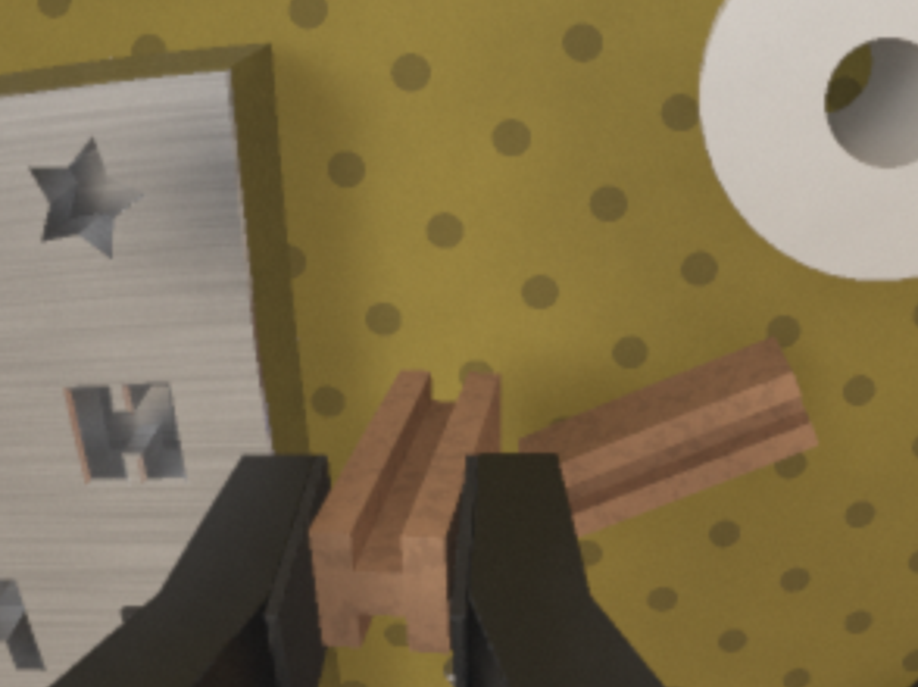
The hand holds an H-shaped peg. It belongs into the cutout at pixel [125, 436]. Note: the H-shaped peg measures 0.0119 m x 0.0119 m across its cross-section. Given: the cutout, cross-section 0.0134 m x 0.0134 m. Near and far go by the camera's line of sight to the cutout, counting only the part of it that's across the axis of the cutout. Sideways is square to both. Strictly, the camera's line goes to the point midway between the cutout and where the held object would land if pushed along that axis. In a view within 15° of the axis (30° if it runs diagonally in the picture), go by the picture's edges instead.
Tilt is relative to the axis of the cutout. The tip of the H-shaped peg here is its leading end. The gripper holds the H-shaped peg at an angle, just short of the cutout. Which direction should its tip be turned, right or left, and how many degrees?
Left, 6.9 degrees
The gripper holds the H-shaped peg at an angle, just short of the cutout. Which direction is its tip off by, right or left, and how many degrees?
Right, 6.9 degrees
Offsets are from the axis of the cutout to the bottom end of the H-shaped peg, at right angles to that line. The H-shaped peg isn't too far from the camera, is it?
No, it isn't.
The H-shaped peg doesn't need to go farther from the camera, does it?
Yes, it does.
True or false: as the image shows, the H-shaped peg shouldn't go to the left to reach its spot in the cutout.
False
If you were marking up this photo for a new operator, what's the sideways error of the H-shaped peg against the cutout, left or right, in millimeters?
Right, 36.5 mm
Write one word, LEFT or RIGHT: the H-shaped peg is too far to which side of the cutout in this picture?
RIGHT
